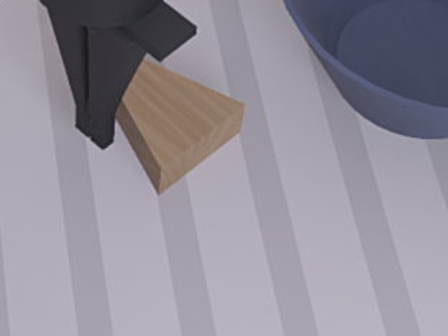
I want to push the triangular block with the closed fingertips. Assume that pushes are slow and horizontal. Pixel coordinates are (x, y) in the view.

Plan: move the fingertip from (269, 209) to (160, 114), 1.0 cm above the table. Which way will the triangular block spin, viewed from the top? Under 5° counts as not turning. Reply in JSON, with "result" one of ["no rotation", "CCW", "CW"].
{"result": "no rotation"}
